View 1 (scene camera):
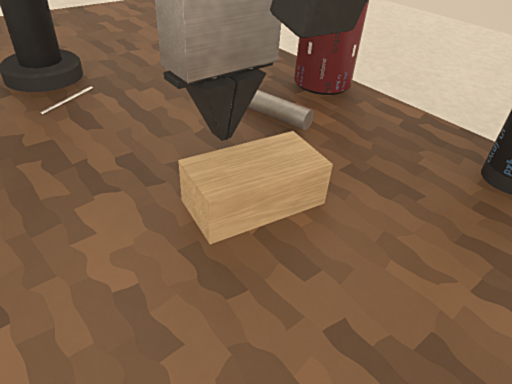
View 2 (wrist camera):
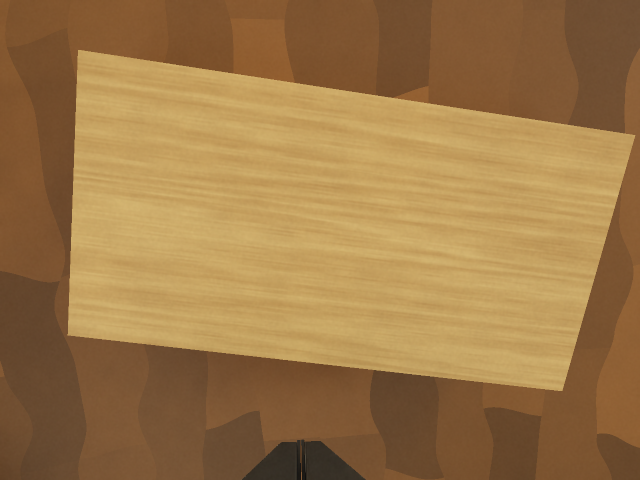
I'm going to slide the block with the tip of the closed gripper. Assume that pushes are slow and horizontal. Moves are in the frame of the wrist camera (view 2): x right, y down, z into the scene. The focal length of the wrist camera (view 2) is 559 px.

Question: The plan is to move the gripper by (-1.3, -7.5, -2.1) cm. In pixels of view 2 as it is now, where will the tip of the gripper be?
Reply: (233, 142)

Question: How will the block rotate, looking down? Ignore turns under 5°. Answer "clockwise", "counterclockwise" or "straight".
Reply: clockwise

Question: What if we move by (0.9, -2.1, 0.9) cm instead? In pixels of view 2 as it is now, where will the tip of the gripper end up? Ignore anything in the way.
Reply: (337, 371)

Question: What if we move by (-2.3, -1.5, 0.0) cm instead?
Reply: (208, 406)
